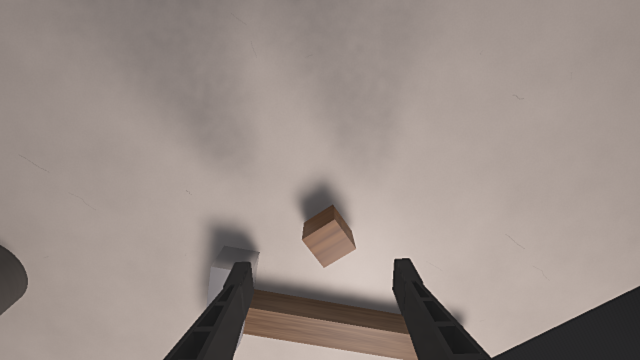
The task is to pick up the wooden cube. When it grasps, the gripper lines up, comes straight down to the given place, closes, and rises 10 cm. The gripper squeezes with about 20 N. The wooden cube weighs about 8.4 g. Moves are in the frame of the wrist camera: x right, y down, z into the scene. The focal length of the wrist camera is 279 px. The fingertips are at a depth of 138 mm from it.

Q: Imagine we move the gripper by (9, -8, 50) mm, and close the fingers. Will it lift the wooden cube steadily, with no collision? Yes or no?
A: Yes

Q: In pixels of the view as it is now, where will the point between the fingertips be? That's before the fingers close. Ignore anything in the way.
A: (335, 238)
